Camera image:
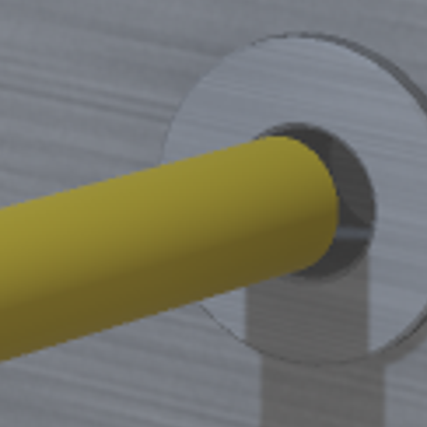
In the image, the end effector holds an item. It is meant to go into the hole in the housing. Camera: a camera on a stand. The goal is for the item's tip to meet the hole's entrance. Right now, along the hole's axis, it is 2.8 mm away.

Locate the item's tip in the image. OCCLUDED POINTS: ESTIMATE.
[287, 202]

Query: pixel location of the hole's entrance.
[302, 204]

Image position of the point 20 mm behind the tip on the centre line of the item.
[135, 246]

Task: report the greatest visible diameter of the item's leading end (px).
119

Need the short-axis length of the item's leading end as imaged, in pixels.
94

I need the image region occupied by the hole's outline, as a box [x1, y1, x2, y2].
[234, 129, 371, 279]

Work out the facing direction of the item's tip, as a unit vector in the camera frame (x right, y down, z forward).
[0.59, -0.24, 0.77]

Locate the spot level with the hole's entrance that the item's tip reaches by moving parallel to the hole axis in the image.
[302, 195]

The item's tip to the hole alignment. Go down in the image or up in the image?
down

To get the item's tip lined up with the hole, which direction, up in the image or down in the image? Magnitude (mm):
1 mm down

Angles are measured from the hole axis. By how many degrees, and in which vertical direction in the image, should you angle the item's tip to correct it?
5° up

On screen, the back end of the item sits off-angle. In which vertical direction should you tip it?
Down

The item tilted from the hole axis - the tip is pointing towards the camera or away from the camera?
towards

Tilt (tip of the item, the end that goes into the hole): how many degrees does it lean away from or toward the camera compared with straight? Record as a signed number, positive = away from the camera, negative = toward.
-7°
